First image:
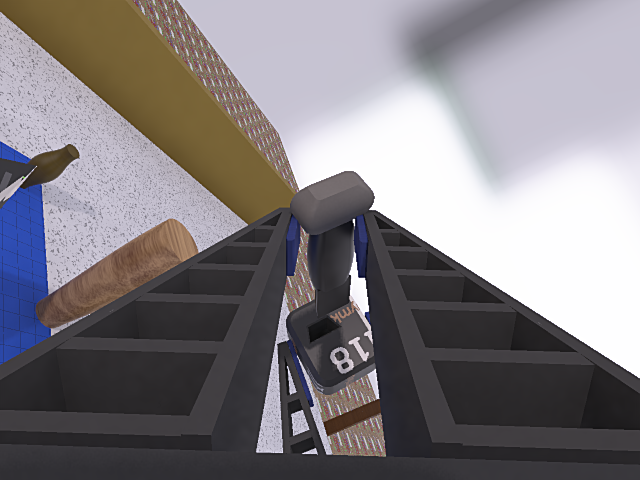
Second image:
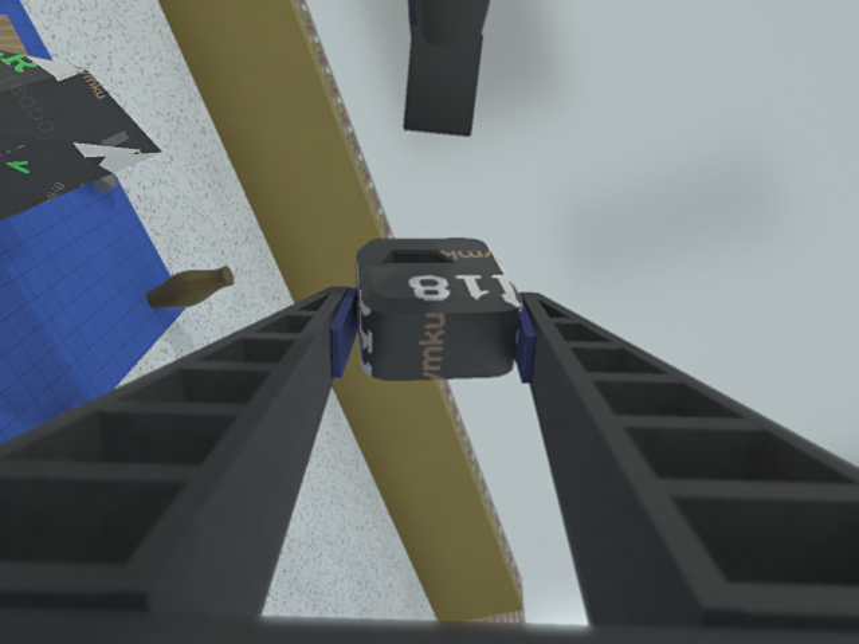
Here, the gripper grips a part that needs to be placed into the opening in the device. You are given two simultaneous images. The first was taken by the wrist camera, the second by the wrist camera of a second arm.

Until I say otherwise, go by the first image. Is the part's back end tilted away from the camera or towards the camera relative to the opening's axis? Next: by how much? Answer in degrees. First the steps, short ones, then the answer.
If it were straight, the part would be seen about 22° from end-on
It's seen about 31° from end-on
Its back end leans 31 - 22 = 9° away from the camera, so its tip points towards the camera
Answer: away, 9 deg
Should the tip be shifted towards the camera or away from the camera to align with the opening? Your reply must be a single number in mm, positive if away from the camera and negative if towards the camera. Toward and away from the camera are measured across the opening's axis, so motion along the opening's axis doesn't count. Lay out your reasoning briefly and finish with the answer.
The first image: tip at (329, 305), opening at (321, 328)
The second image: tip at (434, 132), opening at (416, 256)
Let g be the gap along the axis, d the offset away from the first image's camera, and s the offset to the right in the first image
s ≈ 3.1 mm
In the first image it looks 8.7 mm out along the axis: 0.33 g + 0.95 d - 0.02 s = 8.7
In the second image it looks 24.9 mm out along the axis: 0.93 g + 0.34 d - 0.15 s = 24.9
Solving: g = 27.4 mm, d = -0.3 mm
Answer: 0.3
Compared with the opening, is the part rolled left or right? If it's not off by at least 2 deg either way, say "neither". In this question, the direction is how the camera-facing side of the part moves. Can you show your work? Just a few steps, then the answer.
Across its tip, its midline runs from (315, 312) to (343, 298)
Matched to the opening, that would run from (315, 312) to (343, 298)
So it's rolled about 0°
Answer: neither
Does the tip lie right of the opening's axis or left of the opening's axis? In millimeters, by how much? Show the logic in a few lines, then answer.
Tip at (329, 305), opening at (321, 328)
Gap along the axis ≈ 27.4 mm
Pushed straight in, it lands at (328, 328)
Its miss has a component of 7.2 px right
Scale that way ≈ 2.31 px/mm
Offset = 7.2 / 2.31 = 3.1 mm
Answer: right, 3.1 mm
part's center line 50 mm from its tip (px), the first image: (332, 220)
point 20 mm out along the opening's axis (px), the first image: (321, 311)
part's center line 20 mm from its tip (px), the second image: (445, 25)
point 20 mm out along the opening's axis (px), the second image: (419, 166)
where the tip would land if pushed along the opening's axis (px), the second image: (428, 259)
